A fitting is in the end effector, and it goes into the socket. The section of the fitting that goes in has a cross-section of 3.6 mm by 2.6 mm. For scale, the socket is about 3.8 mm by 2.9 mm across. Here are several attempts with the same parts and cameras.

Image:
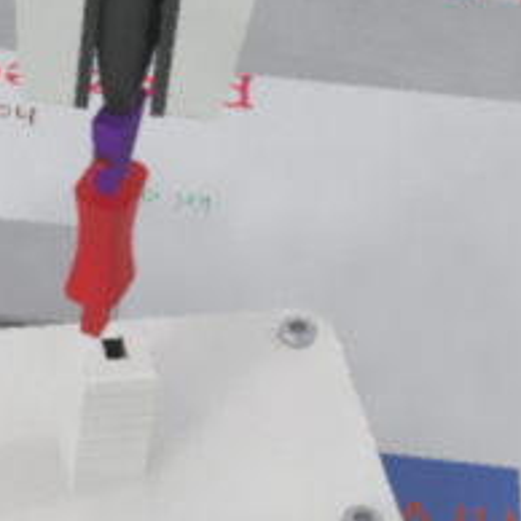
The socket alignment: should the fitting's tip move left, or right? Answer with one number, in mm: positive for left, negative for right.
-2.8
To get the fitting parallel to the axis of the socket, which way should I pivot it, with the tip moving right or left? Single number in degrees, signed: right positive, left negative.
0
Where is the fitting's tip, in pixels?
(94, 327)
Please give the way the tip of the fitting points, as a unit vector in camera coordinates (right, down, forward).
[0.00, 0.70, 0.71]
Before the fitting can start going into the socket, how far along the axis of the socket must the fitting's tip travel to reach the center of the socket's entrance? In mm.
5.4 mm

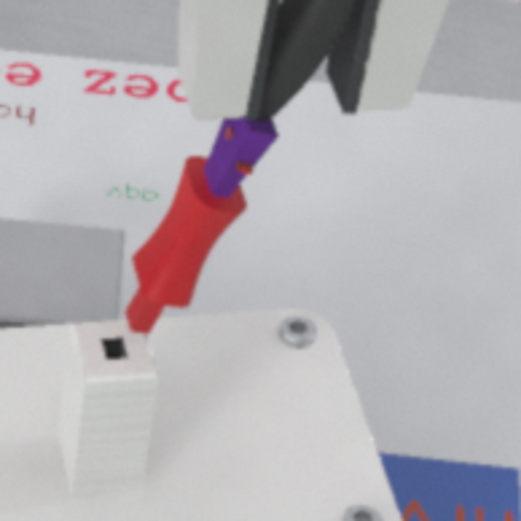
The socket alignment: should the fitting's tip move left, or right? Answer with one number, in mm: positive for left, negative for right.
2.3
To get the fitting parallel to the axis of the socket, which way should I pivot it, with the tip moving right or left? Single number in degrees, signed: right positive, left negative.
17
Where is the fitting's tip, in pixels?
(136, 323)
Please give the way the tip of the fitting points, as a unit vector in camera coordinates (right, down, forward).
[-0.31, 0.69, 0.65]
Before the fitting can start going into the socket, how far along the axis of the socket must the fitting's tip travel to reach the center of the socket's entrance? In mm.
1.3 mm

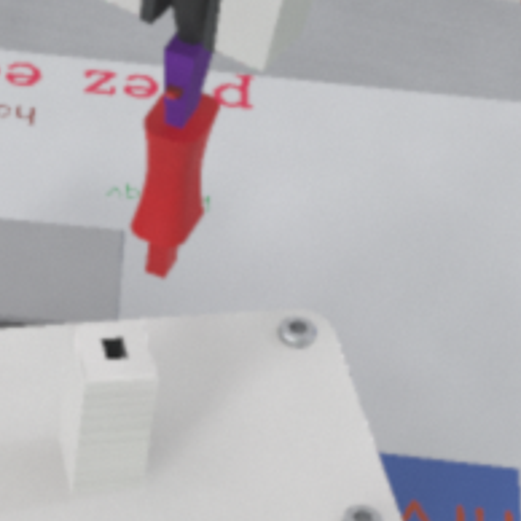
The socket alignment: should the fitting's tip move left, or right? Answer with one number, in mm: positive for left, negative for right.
4.2
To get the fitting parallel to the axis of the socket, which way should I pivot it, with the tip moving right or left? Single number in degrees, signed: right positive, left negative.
0
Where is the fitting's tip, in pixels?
(160, 267)
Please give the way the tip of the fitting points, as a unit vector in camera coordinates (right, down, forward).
[0.00, 0.71, 0.71]
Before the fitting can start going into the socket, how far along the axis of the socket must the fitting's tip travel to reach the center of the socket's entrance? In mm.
14.6 mm

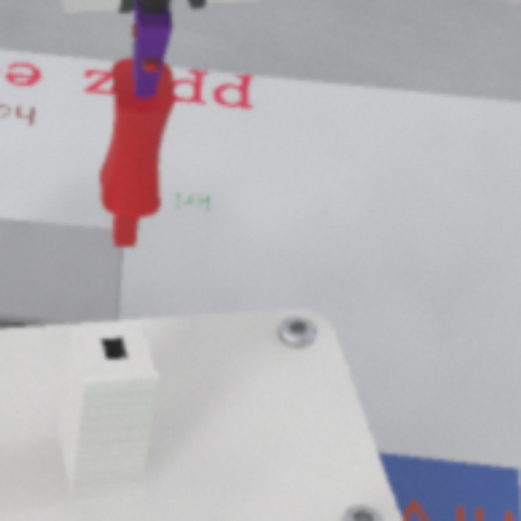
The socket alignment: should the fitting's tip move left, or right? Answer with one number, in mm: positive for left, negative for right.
-0.6
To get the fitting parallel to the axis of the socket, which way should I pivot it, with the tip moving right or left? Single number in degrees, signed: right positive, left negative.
0
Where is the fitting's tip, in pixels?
(123, 238)
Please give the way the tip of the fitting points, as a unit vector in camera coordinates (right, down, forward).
[-0.01, 0.70, 0.71]
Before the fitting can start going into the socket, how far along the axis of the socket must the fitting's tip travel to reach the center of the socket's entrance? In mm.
16.6 mm

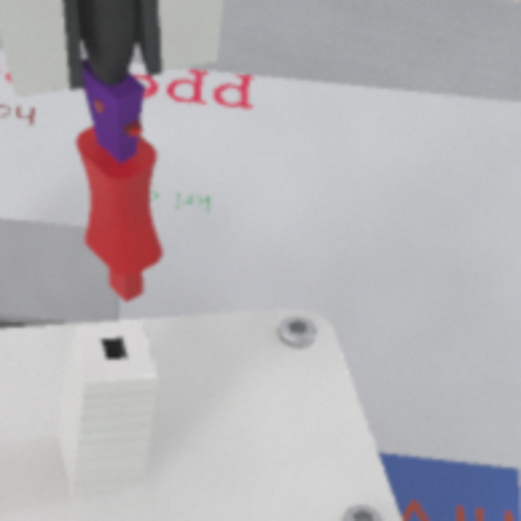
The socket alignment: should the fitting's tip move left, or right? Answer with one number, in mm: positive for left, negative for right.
0.6
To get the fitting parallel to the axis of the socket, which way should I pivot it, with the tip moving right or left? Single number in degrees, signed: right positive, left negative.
-8
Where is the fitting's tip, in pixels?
(126, 290)
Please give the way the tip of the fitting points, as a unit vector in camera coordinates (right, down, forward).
[0.14, 0.66, 0.73]
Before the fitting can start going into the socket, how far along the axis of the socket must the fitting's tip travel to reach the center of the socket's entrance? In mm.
11.2 mm

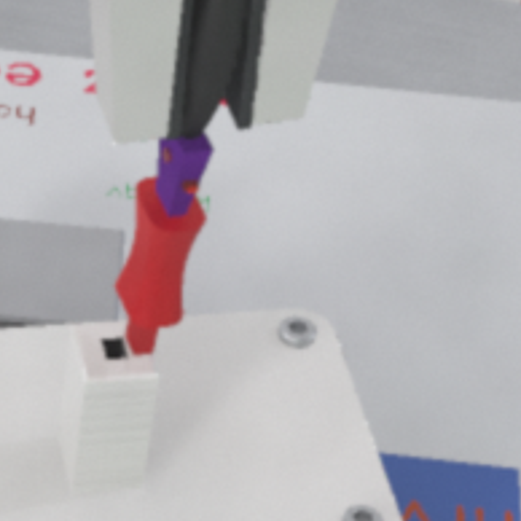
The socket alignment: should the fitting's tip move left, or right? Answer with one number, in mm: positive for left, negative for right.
2.9
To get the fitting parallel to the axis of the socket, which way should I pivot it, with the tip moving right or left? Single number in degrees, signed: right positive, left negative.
3
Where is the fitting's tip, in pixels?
(138, 345)
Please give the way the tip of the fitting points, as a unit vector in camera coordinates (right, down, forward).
[-0.07, 0.70, 0.71]
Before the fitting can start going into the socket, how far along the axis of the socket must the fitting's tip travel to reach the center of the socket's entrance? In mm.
0.2 mm

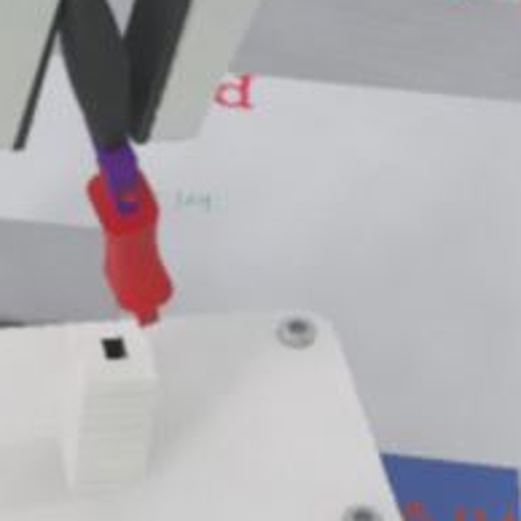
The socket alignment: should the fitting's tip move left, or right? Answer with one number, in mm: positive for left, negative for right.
3.2
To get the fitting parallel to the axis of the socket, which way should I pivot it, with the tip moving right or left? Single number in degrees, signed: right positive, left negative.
-11
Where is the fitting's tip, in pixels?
(145, 314)
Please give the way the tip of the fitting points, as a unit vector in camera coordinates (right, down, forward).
[0.22, 0.54, 0.81]
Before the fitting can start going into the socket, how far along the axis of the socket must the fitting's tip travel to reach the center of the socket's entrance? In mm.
7.1 mm

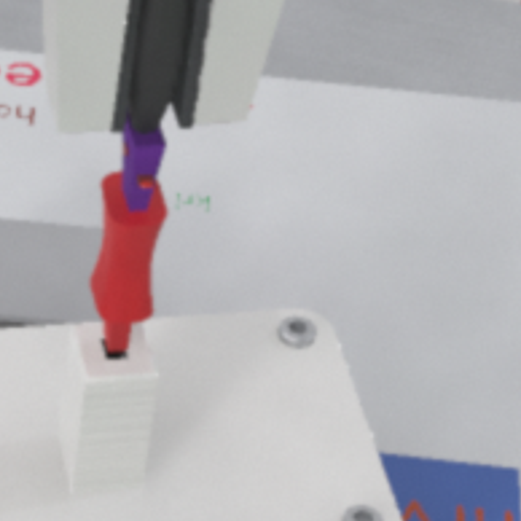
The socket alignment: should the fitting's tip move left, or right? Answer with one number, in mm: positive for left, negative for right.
0.0
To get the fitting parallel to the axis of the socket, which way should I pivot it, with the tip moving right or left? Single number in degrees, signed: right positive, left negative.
0
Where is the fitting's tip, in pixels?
(115, 341)
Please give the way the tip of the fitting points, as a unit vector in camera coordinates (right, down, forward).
[-0.01, 0.70, 0.71]
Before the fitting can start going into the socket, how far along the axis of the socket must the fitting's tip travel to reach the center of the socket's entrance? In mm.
1.4 mm
